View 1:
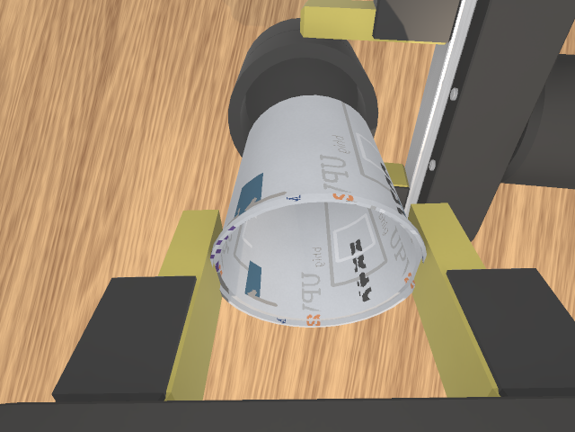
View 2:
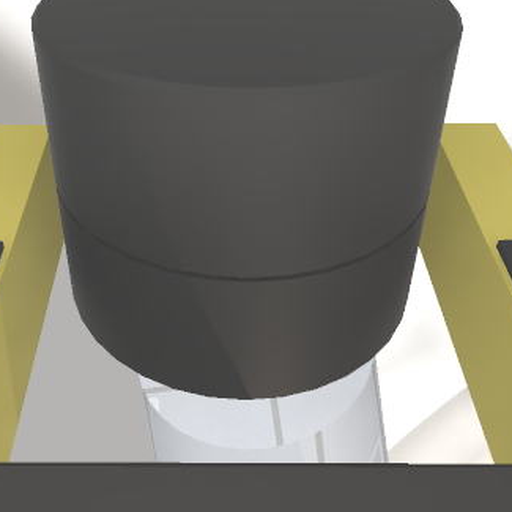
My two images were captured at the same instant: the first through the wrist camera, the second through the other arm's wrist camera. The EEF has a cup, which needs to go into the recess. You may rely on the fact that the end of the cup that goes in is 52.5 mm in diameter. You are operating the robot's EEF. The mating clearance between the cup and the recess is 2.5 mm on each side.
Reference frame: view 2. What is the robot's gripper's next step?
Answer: Swing the cup's back end 8° left, pivoting on its leading end. Shift the cup 4 mm left and 2 mm to the far side. Then push it straight in.
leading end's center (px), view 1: (308, 154)
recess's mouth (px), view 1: (302, 123)
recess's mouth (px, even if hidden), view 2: (237, 257)
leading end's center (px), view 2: (252, 339)
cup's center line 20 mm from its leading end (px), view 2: (261, 398)
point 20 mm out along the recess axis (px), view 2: (236, 325)
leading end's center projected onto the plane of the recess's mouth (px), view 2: (255, 264)
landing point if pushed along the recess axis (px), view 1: (306, 131)
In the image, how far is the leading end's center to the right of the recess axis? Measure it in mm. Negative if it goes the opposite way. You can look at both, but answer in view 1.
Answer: 2
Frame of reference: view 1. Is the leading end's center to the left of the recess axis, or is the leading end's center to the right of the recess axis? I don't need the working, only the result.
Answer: right
